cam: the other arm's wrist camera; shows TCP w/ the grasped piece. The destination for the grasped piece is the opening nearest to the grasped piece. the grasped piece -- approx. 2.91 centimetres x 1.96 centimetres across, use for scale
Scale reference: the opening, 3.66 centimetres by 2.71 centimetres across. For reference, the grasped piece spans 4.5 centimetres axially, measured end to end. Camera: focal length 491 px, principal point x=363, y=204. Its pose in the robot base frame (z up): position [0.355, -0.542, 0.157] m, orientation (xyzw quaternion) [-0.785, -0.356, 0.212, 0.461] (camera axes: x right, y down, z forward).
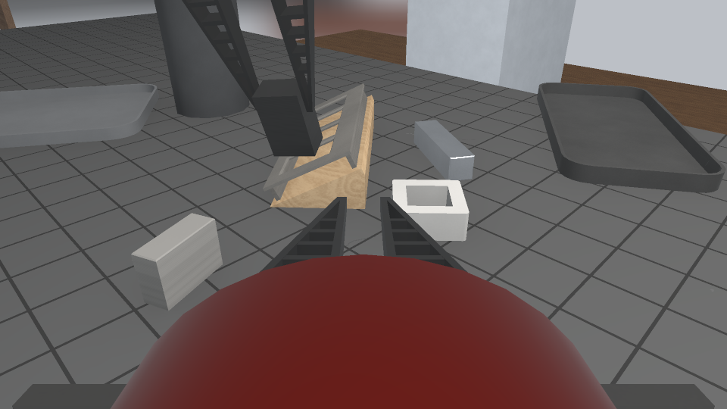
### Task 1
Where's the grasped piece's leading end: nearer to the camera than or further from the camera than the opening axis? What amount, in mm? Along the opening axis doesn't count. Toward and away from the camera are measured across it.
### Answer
Can't tell exactly from this view: probably between 10.0 mm nearer and 0.0 mm. I'd look again from closer, or from another side.
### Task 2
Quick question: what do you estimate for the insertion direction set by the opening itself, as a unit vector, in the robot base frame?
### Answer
[0.30, 0.31, -0.90]
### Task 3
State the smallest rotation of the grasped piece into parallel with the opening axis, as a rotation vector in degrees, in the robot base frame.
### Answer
[2, -22, -7]
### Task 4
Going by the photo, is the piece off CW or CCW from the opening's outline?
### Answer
It's off 14° CW.
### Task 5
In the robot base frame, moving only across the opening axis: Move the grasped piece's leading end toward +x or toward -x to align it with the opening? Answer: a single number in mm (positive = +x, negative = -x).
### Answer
-2.0
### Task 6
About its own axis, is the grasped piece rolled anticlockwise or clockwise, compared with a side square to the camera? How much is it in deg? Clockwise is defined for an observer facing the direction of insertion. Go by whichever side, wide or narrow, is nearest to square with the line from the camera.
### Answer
clockwise, 28°
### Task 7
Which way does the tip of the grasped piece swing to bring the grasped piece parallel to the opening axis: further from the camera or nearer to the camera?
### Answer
nearer
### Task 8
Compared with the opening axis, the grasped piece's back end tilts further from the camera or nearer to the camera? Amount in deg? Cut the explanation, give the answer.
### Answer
nearer, 21°
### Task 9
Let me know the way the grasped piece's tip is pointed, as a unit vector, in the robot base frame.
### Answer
[-0.09, 0.29, -0.95]
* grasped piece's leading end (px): x=298, y=146
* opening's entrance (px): x=307, y=155
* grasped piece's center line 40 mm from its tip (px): x=281, y=95
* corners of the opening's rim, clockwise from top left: x=288, y=157, x=333, y=137, x=328, y=152, x=280, y=174
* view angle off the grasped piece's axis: 55°
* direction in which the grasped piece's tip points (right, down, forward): [0.17, 0.71, 0.69]
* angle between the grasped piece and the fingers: 0°
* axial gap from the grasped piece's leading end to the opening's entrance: 9.0 mm
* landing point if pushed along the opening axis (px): x=305, y=158
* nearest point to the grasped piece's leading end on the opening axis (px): x=300, y=144
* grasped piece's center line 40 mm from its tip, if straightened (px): x=267, y=93
